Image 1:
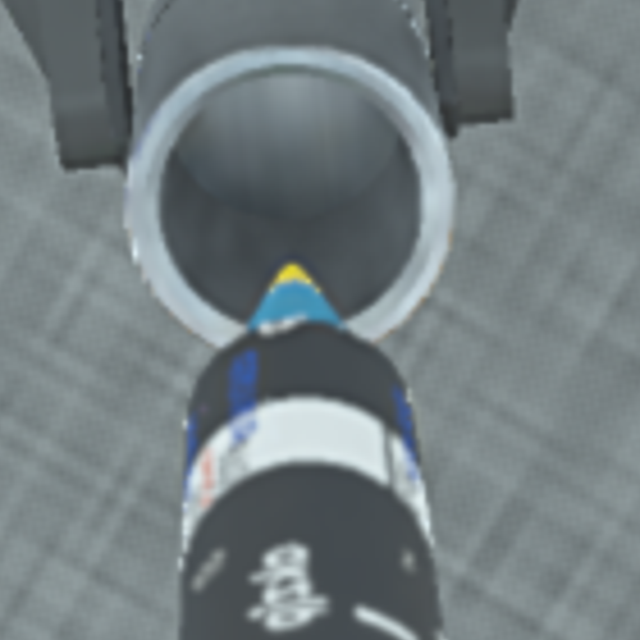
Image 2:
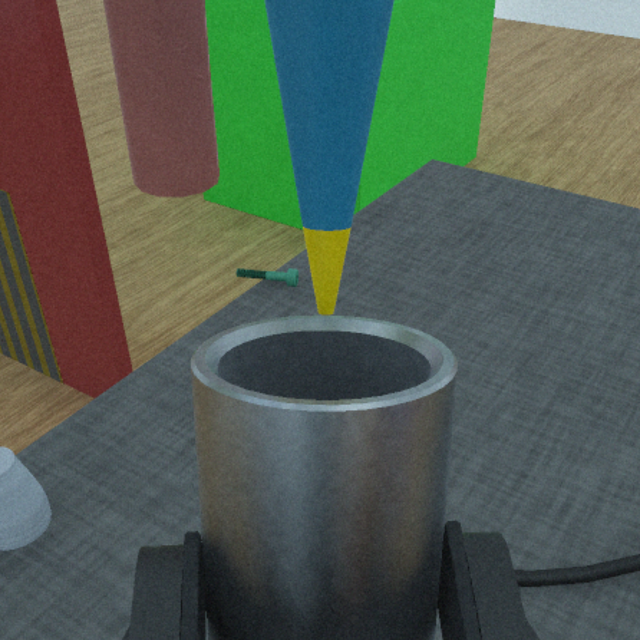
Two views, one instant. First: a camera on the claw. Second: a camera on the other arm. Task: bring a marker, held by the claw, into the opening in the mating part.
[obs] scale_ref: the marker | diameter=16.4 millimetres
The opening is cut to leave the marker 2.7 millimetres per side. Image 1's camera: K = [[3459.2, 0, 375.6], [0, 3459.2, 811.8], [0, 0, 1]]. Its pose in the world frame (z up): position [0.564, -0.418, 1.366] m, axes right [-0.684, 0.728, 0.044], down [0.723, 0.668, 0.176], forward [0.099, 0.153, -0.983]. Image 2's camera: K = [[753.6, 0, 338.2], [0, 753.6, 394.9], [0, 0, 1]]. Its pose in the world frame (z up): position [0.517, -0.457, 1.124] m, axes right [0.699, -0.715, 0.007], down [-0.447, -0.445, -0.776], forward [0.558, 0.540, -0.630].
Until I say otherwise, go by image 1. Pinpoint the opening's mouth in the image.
x=291, y=210

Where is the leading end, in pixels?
x=292, y=275

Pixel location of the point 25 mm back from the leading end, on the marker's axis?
x=297, y=375

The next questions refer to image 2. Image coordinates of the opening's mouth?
x=324, y=353

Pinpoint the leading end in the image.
x=325, y=312

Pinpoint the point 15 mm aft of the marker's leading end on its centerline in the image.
x=327, y=166

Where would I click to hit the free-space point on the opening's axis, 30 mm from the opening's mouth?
x=328, y=27

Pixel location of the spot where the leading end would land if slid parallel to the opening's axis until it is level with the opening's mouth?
x=325, y=338

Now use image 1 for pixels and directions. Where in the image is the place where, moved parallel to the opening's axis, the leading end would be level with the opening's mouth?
x=291, y=264

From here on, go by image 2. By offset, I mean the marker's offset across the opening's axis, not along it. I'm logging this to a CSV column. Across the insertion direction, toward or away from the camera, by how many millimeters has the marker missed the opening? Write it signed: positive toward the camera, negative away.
-4.6

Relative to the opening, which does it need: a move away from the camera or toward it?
toward

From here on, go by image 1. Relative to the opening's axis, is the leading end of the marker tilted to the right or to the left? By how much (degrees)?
0°
